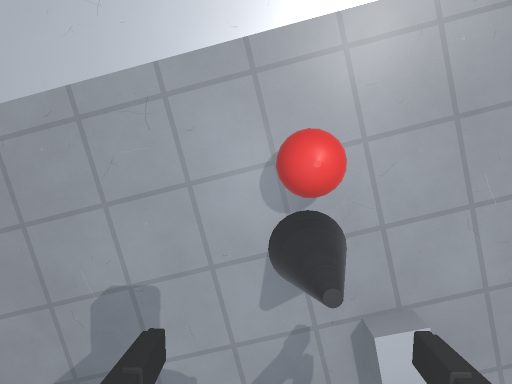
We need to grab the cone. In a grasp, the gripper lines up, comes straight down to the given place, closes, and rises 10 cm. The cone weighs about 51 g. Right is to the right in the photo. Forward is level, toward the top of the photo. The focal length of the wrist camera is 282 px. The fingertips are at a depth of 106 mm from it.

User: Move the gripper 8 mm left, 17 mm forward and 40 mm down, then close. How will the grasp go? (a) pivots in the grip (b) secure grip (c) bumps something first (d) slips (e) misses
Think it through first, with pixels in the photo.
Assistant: Open fingertips: (174, 263) and (355, 264)
Their height above the table: 44 mm
Way in: clear.
The fingers overlap it by 24 mm from their tips.
Width at the pads: 22 mm
Once gripped, the pads press on it about 20° from head-on.
Weight: about 51 g
Center of mass: (312, 259), 6 mm horizontally from the middle of where it's gripped
The pads can hold that.
Answer: b
